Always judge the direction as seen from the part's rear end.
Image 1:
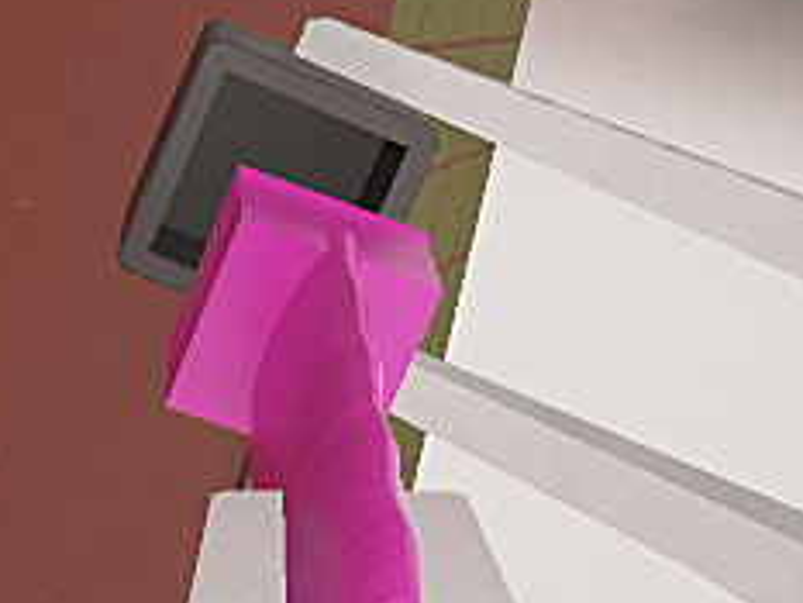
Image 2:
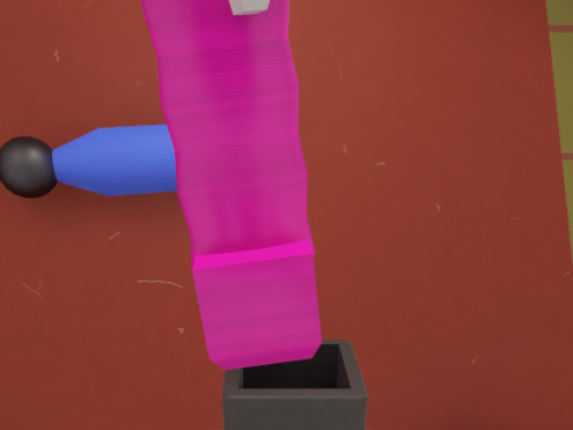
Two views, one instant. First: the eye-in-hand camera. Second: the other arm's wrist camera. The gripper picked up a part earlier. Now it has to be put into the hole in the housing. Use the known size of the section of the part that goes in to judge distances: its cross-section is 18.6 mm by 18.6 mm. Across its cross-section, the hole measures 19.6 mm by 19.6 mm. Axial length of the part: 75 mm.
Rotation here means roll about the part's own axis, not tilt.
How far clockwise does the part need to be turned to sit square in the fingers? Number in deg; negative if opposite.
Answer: -21
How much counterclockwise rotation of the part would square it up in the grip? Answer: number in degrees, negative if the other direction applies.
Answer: +21
